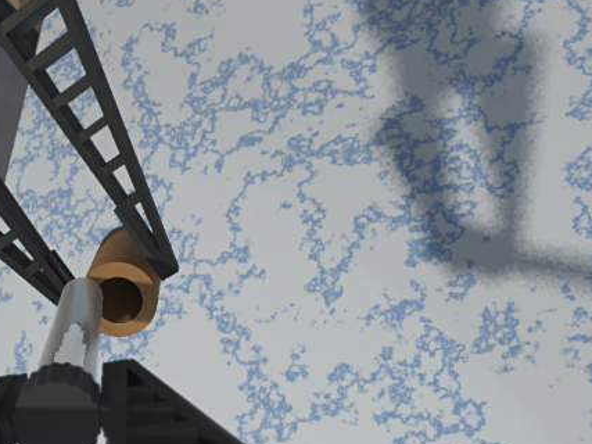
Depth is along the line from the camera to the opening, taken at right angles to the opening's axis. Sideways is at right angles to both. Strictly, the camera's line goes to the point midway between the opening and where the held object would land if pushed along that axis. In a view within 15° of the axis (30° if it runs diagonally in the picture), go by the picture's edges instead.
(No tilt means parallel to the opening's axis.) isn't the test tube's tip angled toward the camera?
no

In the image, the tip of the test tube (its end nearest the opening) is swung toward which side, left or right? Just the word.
left

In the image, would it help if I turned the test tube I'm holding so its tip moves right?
Yes

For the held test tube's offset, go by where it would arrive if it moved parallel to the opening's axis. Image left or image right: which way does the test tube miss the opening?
Image left

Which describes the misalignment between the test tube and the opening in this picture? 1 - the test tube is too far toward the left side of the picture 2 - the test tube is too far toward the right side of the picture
1
